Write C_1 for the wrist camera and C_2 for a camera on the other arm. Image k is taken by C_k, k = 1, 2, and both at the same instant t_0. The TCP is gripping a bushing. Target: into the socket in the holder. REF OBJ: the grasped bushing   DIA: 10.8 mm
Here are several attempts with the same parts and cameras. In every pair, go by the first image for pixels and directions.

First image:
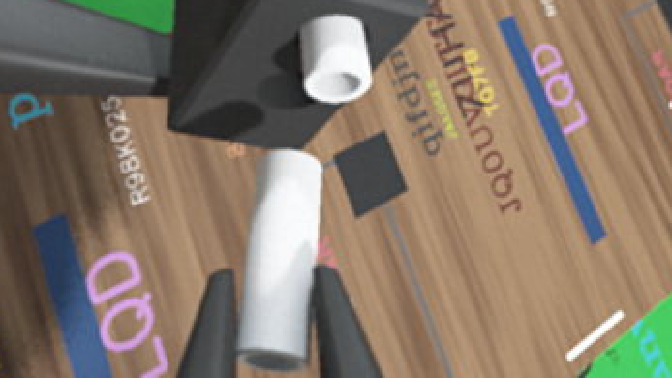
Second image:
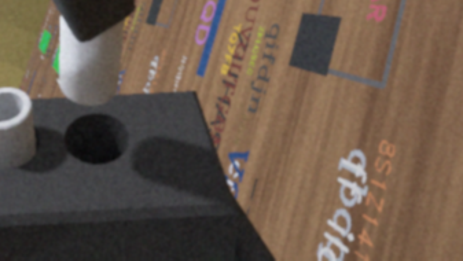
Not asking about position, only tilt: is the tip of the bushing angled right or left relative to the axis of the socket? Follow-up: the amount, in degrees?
right, 9°
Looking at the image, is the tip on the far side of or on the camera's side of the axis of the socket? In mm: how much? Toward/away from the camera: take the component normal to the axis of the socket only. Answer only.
camera's side, 2 mm
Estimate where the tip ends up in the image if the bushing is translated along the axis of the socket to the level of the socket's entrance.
(284, 86)

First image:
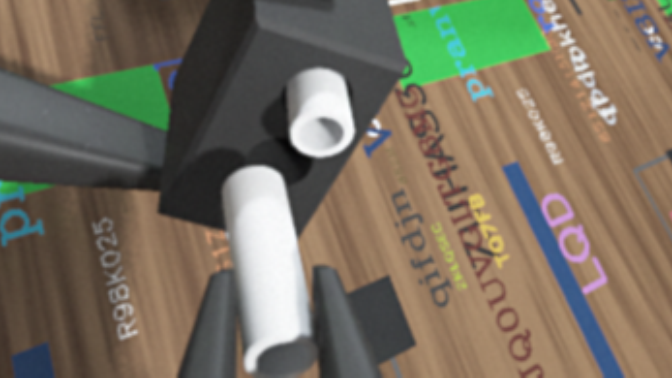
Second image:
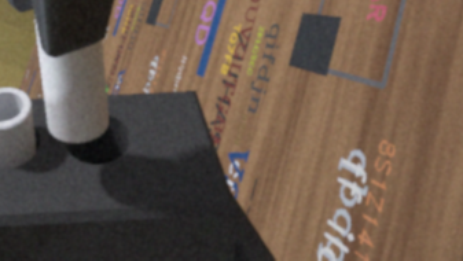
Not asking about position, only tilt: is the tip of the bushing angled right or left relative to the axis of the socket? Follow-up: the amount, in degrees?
left, 7°
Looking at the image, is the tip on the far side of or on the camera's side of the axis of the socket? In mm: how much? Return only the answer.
camera's side, 6 mm
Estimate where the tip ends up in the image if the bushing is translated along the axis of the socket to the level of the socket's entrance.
(252, 140)

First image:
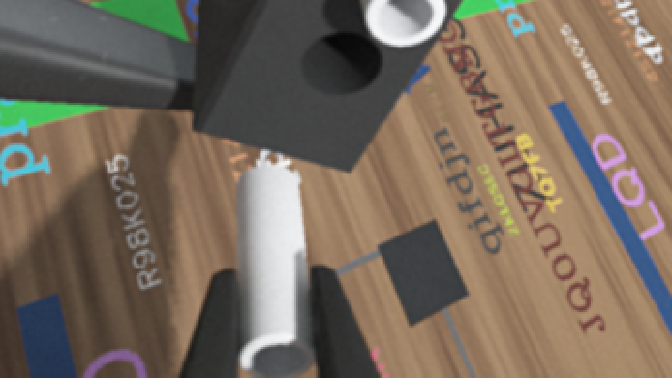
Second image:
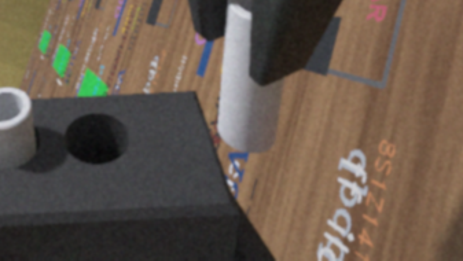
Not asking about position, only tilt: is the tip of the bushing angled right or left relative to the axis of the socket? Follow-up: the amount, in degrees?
0°
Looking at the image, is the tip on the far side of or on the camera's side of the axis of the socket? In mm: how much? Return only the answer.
far side, 25 mm
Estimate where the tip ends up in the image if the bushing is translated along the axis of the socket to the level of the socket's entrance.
(267, 186)

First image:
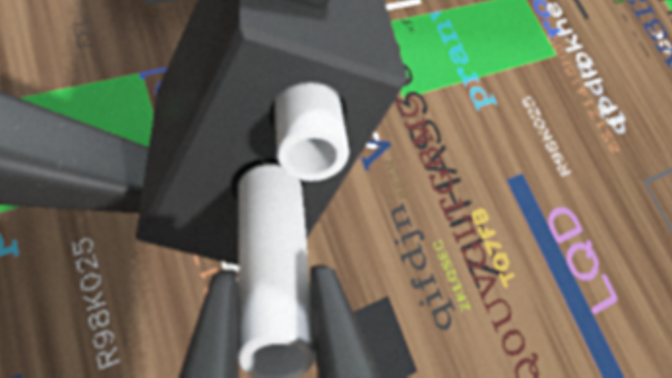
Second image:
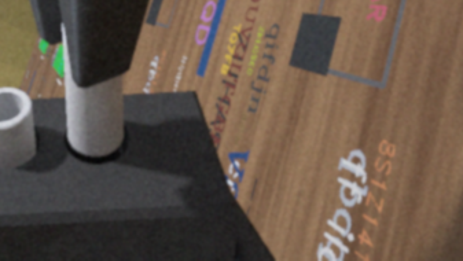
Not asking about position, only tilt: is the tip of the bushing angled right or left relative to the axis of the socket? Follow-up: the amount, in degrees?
0°
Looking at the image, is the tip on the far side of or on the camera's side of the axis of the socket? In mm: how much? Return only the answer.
0 mm
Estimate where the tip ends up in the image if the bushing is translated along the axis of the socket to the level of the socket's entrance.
(269, 185)
